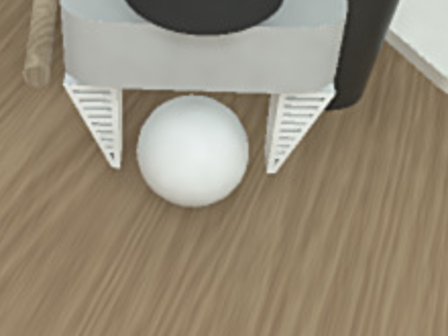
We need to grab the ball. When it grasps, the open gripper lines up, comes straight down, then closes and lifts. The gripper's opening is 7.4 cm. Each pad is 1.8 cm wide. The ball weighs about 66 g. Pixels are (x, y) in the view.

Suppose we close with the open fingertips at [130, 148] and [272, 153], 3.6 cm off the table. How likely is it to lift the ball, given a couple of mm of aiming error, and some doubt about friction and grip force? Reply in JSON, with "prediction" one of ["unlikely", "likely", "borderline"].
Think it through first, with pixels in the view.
Way in: clear.
The fingers overlap it by 2.3 cm from their tips.
Width at the pads: 5.7 cm
Once gripped, the pads press on it about 10° from head-on.
Weight: about 66 g
Center of mass: [192, 151], 0.7 cm horizontally from the middle of where it's gripped
The pads can hold that.
Answer: {"prediction": "likely"}
